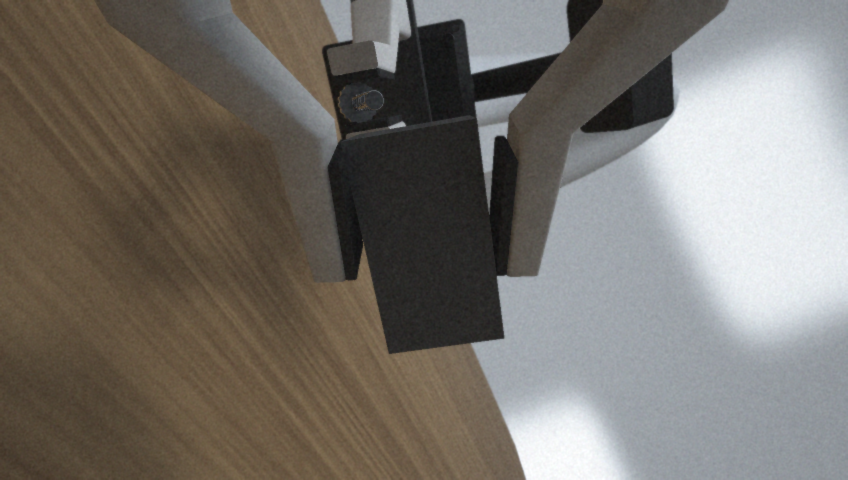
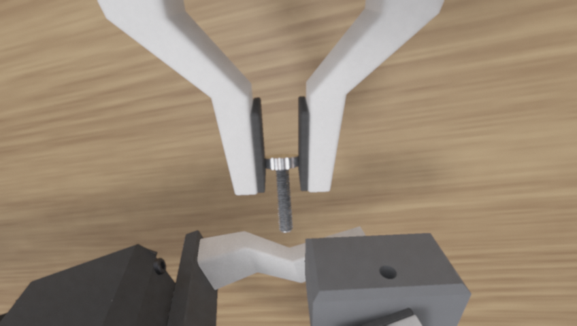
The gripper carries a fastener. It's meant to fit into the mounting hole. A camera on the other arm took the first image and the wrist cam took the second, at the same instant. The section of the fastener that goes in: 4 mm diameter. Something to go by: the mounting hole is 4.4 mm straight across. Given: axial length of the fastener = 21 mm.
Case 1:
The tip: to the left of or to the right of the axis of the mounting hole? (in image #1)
Left
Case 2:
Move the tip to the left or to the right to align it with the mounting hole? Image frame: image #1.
Right
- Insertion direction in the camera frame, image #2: [0.01, 0.87, 0.49]
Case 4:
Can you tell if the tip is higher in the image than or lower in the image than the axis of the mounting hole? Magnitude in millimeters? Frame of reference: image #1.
Higher, 23.6 mm
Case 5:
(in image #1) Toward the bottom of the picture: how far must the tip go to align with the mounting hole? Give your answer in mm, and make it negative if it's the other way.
23.6
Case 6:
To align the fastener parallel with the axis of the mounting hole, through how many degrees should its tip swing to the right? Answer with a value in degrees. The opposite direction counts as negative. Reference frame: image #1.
-20
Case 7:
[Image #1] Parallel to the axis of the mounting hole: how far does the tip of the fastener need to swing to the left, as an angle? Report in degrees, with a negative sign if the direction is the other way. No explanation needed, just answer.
20
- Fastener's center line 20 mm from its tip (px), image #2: x=281, y=160
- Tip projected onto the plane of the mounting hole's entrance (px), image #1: x=370, y=100
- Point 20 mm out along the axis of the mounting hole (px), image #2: x=401, y=210
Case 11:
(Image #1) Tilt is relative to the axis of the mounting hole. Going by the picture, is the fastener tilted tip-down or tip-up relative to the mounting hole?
tip-up
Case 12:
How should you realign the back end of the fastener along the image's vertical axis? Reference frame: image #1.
Tilt it up
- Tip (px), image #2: x=286, y=229
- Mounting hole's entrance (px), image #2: x=387, y=272
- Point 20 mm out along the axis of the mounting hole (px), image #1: x=449, y=198
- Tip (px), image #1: x=374, y=100
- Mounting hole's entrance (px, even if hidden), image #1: x=452, y=219
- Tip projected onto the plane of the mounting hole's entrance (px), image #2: x=286, y=243
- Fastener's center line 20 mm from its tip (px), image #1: x=357, y=102
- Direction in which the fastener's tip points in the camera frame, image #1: [0.32, 0.28, -0.91]
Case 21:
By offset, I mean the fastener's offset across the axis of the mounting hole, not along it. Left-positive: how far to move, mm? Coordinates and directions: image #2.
-27.9 mm
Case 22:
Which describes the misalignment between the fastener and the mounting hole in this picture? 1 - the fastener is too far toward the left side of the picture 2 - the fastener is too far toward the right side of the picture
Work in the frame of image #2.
1
